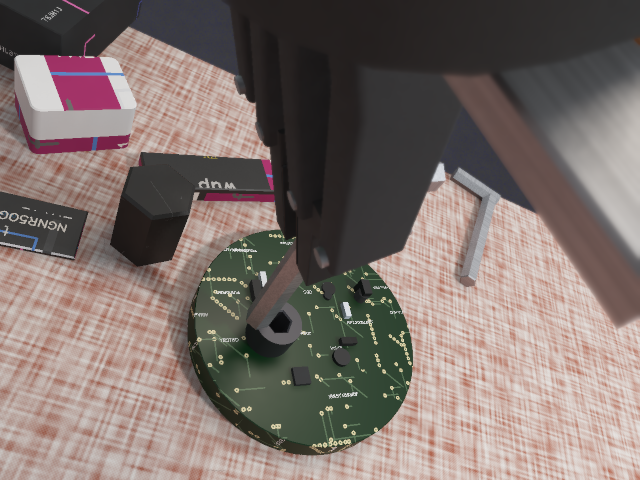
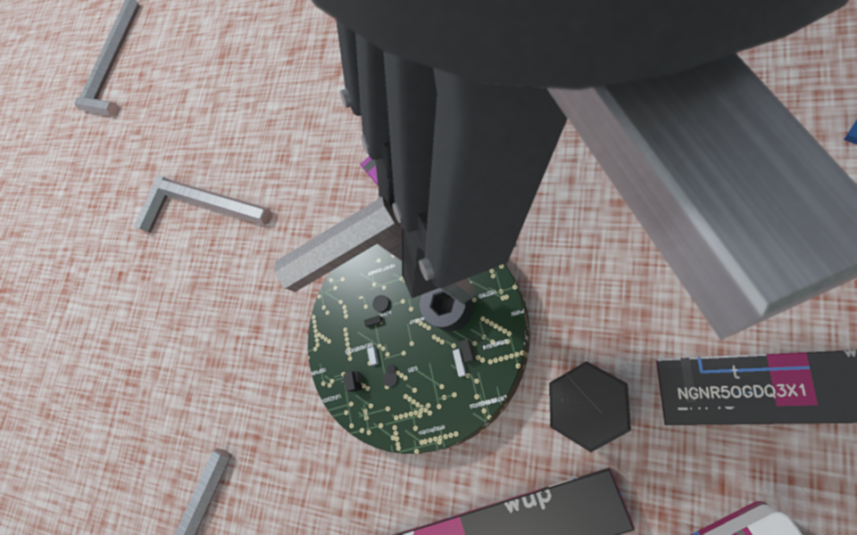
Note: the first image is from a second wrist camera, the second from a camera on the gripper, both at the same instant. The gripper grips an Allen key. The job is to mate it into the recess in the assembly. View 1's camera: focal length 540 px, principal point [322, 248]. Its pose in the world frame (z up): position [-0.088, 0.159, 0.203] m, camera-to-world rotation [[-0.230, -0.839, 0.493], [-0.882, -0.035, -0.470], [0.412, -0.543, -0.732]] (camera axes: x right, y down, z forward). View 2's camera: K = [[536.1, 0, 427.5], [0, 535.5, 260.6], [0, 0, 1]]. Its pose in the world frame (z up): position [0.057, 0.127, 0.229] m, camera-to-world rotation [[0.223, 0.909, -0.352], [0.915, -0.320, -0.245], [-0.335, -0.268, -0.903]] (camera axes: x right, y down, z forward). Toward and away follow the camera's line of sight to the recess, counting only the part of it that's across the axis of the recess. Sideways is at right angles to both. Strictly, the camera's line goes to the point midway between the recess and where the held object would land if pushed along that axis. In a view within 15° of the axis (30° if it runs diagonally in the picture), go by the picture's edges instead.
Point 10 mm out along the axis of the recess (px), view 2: [434, 297]
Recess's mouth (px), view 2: [442, 302]
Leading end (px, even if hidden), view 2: [463, 291]
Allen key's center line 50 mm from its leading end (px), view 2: [419, 257]
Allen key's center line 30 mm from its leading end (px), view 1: [285, 279]

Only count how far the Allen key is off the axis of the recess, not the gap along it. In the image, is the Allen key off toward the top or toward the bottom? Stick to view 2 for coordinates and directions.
Top

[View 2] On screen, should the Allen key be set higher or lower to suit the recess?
lower
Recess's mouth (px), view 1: [279, 321]
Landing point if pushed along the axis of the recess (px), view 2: [466, 293]
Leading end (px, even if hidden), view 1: [257, 319]

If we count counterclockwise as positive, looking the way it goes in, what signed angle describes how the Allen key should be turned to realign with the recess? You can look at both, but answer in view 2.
-12°

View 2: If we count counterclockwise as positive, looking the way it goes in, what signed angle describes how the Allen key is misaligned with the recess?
12°
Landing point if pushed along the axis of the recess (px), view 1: [253, 323]

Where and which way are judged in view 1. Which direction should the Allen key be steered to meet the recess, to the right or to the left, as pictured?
It should be steered to the right.

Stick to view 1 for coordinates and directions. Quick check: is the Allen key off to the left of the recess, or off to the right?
It's off to the left.
